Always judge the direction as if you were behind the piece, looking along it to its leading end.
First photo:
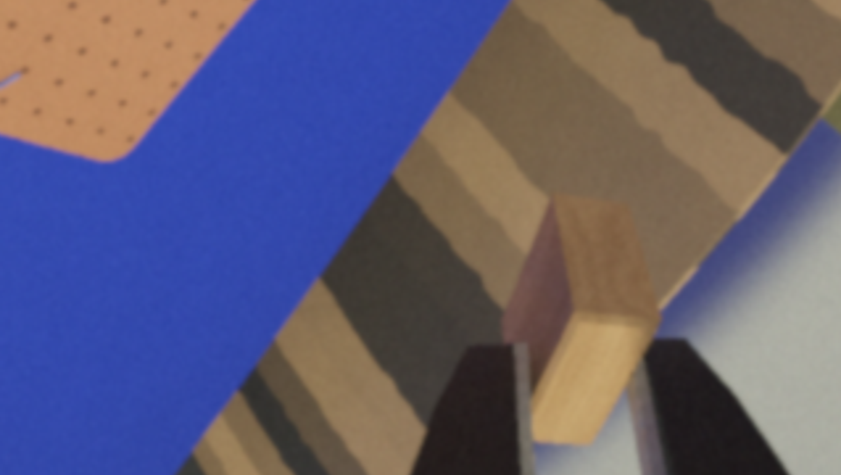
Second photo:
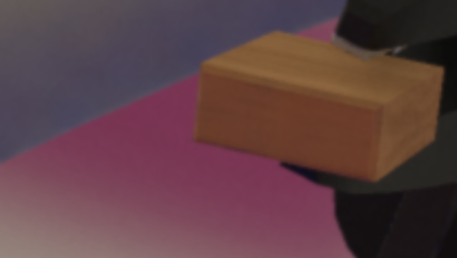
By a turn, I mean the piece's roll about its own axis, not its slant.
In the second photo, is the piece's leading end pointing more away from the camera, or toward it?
Toward

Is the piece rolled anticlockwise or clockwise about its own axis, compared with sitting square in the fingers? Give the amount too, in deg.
15 degrees clockwise

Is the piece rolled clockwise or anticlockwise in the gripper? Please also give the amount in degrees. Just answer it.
15 degrees clockwise
